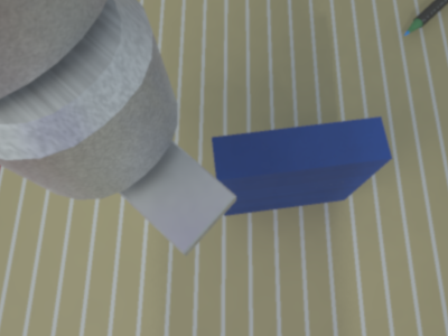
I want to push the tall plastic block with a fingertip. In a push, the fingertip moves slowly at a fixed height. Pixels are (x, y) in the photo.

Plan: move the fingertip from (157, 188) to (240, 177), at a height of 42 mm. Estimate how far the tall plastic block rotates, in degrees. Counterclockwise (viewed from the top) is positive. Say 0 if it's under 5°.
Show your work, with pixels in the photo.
In the photo, it goes mostly right.
The center of mass is at (289, 174).
The push's line passes through the center of mass.
Pushing right, through the center of mass, slides it with almost no turn.
Answer: 0
